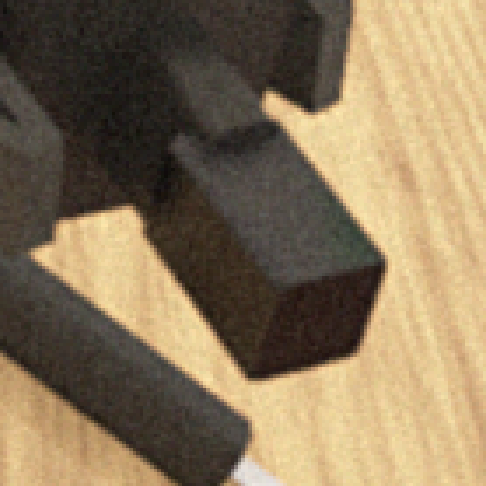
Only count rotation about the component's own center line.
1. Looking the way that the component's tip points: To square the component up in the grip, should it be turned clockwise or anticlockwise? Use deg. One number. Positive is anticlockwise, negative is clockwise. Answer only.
-9
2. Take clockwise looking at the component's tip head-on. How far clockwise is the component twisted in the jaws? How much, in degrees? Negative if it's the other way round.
9
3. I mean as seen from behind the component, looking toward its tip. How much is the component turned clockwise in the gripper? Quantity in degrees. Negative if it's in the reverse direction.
-9
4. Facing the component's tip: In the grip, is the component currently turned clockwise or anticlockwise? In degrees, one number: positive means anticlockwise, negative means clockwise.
-9
